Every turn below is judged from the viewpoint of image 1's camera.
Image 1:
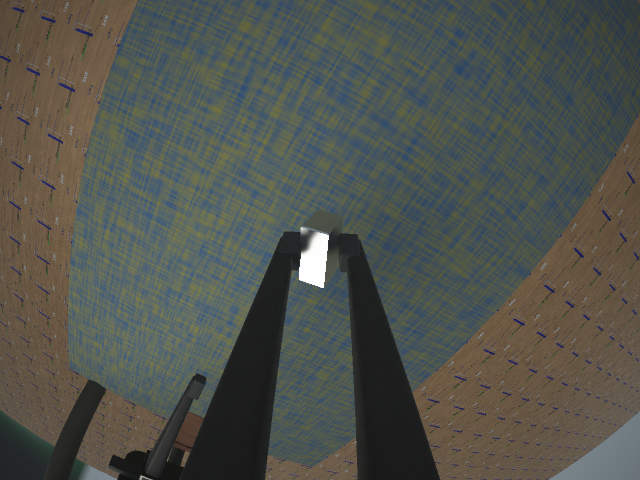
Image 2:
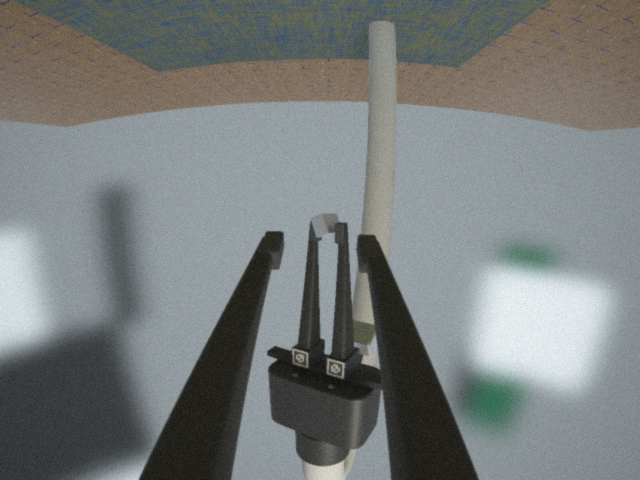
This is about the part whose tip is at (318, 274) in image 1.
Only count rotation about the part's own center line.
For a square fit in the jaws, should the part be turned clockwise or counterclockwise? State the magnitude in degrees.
counterclockwise, 22.8 deg
